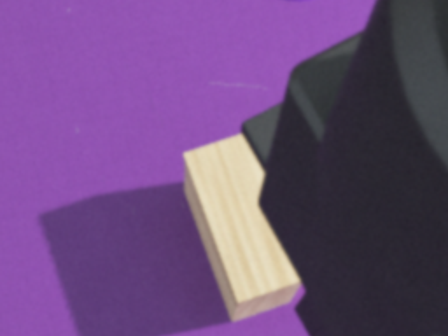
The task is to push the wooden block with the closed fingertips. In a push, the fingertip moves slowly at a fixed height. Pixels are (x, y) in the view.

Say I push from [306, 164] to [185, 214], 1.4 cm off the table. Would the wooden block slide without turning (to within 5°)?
No
